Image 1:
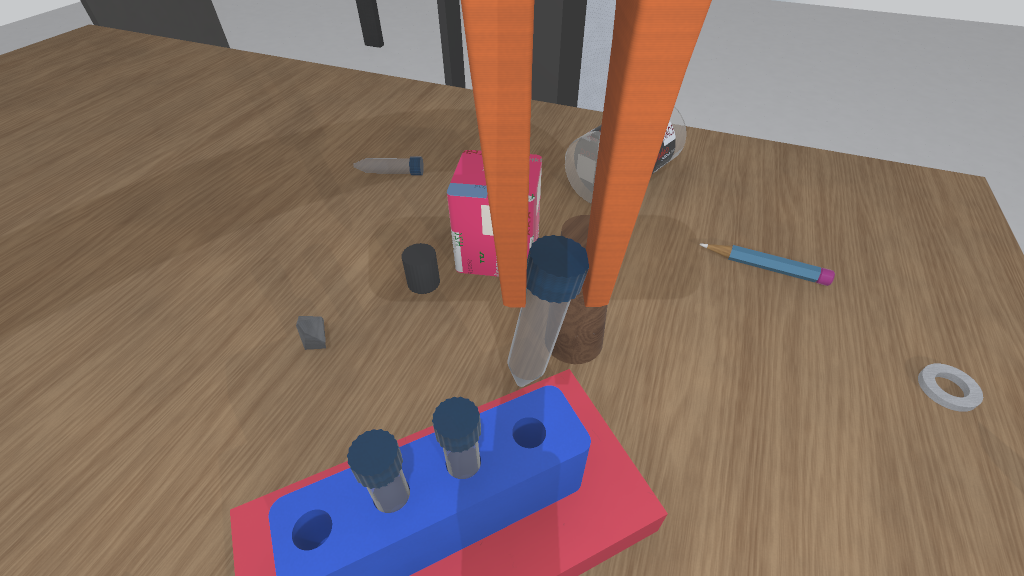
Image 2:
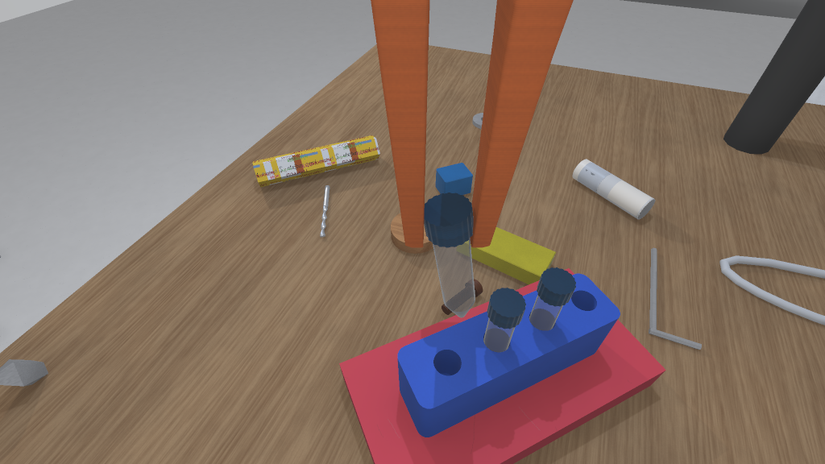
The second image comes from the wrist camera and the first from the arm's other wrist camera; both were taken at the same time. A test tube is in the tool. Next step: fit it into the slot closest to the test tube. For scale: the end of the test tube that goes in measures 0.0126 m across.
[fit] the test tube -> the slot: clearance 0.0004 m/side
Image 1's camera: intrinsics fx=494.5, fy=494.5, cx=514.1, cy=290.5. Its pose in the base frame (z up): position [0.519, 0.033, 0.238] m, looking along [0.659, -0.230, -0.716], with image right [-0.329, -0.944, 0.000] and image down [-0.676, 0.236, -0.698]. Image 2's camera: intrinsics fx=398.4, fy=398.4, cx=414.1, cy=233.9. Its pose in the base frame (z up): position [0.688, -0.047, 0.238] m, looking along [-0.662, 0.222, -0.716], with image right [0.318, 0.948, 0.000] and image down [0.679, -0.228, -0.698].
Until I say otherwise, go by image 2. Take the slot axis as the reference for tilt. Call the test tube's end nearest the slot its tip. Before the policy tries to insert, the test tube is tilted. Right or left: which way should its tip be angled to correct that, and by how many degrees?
Left, 9.1 degrees
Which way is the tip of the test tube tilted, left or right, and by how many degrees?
Right, 9.1 degrees
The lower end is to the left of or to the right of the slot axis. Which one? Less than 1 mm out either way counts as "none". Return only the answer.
right
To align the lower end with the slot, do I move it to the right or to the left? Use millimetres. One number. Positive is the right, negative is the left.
-3.2
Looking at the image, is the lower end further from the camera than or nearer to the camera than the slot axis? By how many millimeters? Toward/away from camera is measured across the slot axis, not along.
2.8 mm further
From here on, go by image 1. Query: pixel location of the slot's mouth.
[529, 432]
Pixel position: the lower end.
[520, 382]
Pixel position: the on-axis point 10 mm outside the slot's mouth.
[529, 419]
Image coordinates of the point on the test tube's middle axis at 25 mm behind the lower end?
[534, 337]
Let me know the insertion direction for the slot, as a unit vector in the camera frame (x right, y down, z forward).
[0.00, 0.70, 0.72]
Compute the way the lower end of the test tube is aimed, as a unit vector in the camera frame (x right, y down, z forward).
[-0.16, 0.68, 0.72]
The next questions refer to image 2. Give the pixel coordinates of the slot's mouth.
[447, 362]
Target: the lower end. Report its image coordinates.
[461, 314]
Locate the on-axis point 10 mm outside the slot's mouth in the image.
[448, 352]
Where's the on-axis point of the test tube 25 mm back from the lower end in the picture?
[456, 276]
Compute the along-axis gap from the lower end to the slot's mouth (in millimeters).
38.0
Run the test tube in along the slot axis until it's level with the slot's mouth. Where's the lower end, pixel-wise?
[454, 358]
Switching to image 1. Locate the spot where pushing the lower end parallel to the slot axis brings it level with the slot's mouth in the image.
[520, 437]
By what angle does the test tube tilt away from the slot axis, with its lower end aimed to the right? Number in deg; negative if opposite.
-9.2
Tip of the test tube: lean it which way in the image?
Right
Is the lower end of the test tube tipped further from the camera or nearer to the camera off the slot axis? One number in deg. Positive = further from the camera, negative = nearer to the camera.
0.3
